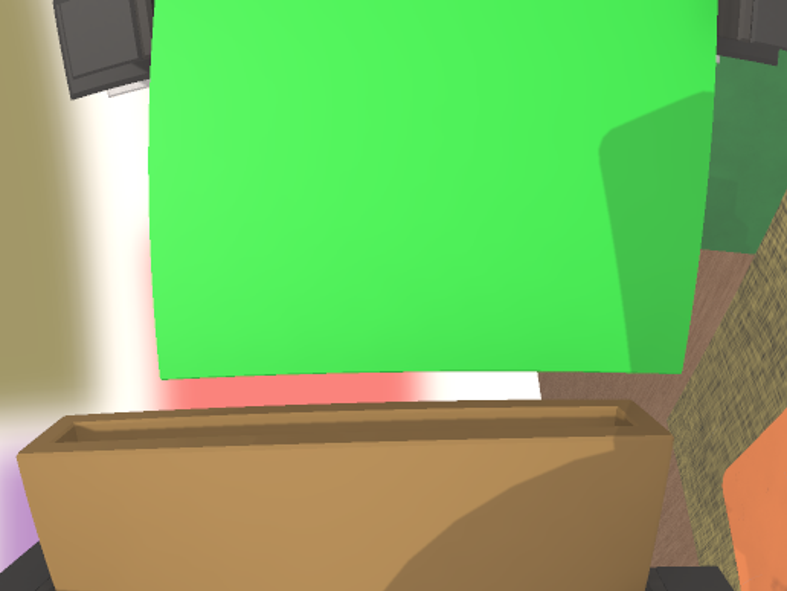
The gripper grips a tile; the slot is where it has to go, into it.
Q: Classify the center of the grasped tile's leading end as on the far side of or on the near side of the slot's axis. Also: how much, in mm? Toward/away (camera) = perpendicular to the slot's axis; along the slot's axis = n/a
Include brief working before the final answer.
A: Leading end at x=438, y=366, slot at x=334, y=421
Gap along the axis ≈ 4.1 mm
Pushed straight in, it lands at x=438, y=398
Its miss has a component of 20.2 px to the far side
Scale that way ≈ 2.75 px/mm
Offset = 20.2 / 2.75 = 7.3 mm
Answer: 7.3 mm to the far side
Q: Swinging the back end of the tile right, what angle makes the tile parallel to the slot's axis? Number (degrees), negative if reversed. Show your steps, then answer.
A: Leading end at x=438, y=366
30 mm back along its center line: x=451, y=116
If it were straight, that would be at x=440, y=116
The difference has a component of 9.9 px right
At about 8.84 px/mm, that's 9.9 / 8.84 = 1.1 mm
Its back end leans asin(1.1 / 30) = 2° that way, so its leading end points left
Answer: -2
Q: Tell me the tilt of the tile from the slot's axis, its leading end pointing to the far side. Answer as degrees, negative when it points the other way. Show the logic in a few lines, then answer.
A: Leading end at x=438, y=366
30 mm back along its center line: x=451, y=116
If it were straight, that would be at x=440, y=116
The difference has a component of 1.1 px to the near side
At about 1.52 px/mm, that's 1.1 / 1.52 = 0.7 mm
Its back end leans asin(0.7 / 30) = 1° that way, so its leading end points to the far side
Answer: 1
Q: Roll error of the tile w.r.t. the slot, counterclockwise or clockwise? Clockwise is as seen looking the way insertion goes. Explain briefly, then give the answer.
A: Across its leading end, its midline runs from x=164, y=375 to x=673, y=369
Matched to the slot, that would run from x=171, y=367 to x=684, y=377
So it's rolled about 6° counterclockwise
Answer: counterclockwise
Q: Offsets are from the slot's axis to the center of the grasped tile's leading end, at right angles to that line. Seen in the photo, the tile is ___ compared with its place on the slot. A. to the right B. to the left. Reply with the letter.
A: A
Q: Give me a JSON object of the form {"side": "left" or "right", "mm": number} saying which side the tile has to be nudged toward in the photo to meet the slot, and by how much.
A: {"side": "left", "mm": 12.2}
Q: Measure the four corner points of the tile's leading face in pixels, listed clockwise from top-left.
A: x=168, y=369, x=664, y=365, x=681, y=374, x=160, y=380
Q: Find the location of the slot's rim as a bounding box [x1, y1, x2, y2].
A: [51, 407, 636, 442]
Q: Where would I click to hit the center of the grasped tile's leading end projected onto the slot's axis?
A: x=332, y=386
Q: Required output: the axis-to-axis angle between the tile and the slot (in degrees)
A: 3
